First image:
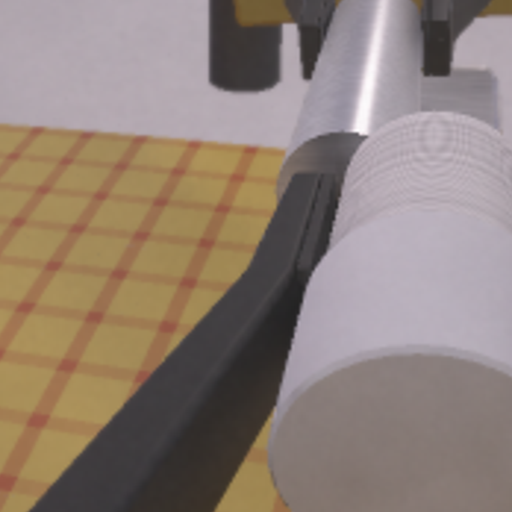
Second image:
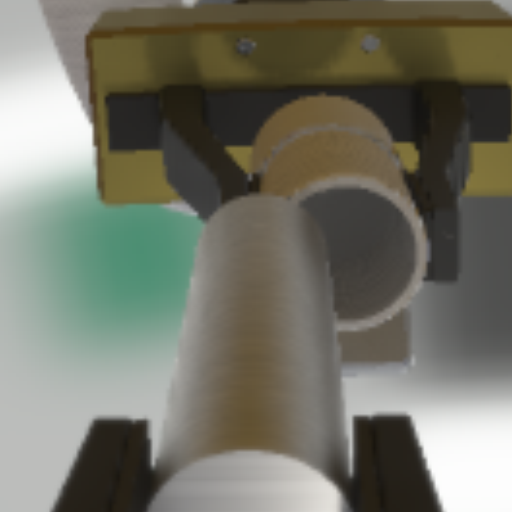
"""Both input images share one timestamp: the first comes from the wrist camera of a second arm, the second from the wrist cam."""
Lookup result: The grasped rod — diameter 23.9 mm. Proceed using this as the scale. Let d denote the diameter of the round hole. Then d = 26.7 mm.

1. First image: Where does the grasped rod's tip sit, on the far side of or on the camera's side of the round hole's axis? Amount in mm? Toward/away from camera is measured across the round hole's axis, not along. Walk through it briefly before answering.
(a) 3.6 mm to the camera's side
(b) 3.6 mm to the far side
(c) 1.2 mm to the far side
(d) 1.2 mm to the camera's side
Tip at x=346, y=197, round hole at x=437, y=197
Gap along the axis ≈ 2.3 mm
Pushed straight in, it lands at x=344, y=203
Its miss has a component of 19.2 px away from the camera
Scale that way ≈ 5.36 px/mm
Offset = 19.2 / 5.36 = 3.6 mm
Answer: b
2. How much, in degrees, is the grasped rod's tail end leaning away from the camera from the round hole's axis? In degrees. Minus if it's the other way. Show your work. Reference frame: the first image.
Tip at x=346, y=197
50 mm back along its center line: x=365, y=92
If it were straight, that would be at x=371, y=89
The difference has a component of 4.0 px away from the camera
At about 4.3 px/mm, that's 4.0 / 4.3 = 0.9 mm
Its tail end leans asin(0.9 / 50) = 1° that way, so its tip points towards the camera
Answer: 1
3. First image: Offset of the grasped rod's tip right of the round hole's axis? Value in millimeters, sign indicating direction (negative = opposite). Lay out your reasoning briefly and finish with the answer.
Tip at x=346, y=197, round hole at x=437, y=197
Gap along the axis ≈ 2.3 mm
Pushed straight in, it lands at x=344, y=203
Its miss has a component of 91.2 px left
Scale that way ≈ 6.08 px/mm
Offset = 91.2 / 6.08 = 15.0 mm
Answer: -15.0
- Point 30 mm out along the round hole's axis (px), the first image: x=441, y=125
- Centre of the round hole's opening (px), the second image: x=345, y=255
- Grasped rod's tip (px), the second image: x=262, y=256
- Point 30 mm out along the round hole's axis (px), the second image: x=359, y=316
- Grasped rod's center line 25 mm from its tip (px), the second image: x=260, y=305
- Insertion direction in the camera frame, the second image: [0.09, -0.50, 0.86]
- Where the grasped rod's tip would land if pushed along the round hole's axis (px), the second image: x=261, y=252
